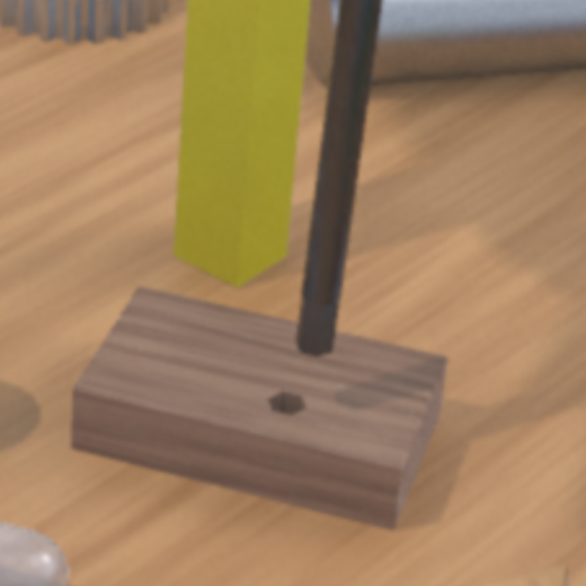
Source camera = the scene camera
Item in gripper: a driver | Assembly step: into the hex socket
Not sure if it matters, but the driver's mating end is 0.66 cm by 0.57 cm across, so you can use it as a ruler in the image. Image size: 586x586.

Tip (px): (313, 349)
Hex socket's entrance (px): (286, 403)
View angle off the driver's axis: 63°
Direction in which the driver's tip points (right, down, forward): [-0.07, 0.89, 0.44]
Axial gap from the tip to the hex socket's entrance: 12.1 mm
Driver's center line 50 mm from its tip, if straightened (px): (341, 82)
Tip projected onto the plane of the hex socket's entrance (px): (307, 407)
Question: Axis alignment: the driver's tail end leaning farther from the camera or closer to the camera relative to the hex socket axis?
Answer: Farther
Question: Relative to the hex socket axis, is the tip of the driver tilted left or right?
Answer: Left
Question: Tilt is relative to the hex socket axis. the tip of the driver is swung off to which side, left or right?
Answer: left
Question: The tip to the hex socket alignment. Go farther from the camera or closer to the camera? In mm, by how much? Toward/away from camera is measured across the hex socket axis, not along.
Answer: Farther, 0.6 mm
